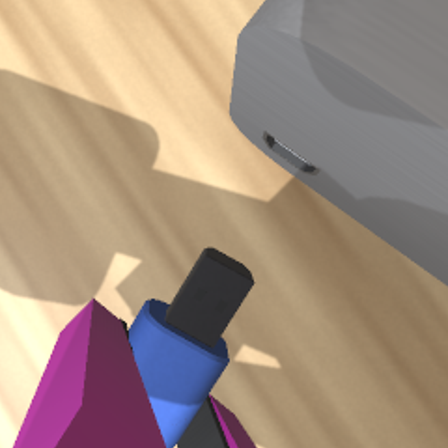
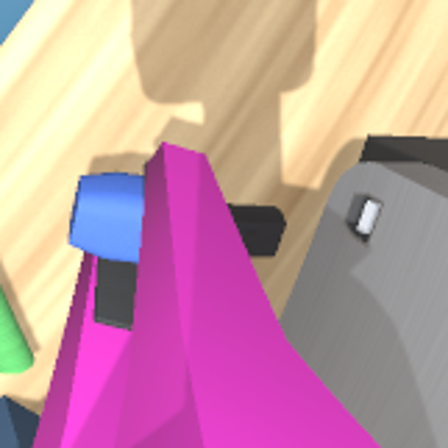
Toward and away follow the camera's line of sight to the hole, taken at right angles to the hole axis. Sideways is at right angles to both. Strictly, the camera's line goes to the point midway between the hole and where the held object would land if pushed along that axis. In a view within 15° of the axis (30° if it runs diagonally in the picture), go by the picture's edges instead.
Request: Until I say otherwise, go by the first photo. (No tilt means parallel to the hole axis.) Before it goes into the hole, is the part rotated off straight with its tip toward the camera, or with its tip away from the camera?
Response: It's rotated with its tip toward the camera.

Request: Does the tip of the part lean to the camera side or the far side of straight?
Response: It leans to the camera side, by 13.4°.

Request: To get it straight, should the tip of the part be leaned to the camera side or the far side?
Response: Lean it 13.4° to the far side.

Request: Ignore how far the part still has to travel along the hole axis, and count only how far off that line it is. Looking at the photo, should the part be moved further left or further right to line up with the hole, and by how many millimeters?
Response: Further left, 3 mm

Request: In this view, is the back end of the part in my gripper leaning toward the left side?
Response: No

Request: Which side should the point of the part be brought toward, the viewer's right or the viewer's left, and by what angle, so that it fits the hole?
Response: The viewer's right, 6.7°
